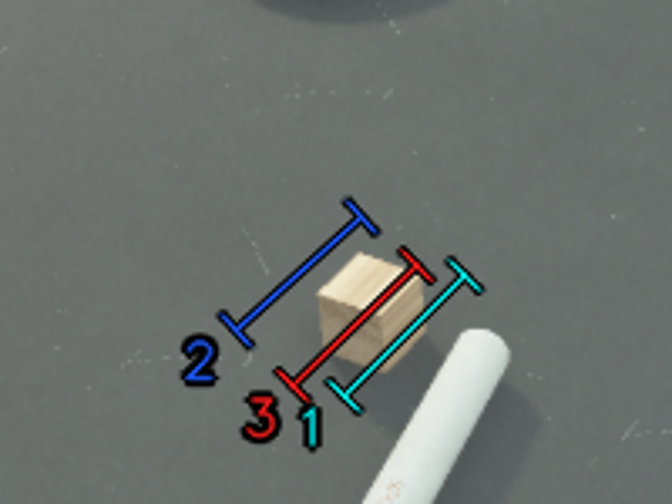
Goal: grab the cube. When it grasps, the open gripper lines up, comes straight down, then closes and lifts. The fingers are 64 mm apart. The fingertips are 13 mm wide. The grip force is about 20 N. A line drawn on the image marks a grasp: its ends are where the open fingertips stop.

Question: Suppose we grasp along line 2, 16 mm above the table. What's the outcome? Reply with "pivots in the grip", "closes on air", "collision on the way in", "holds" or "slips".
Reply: closes on air
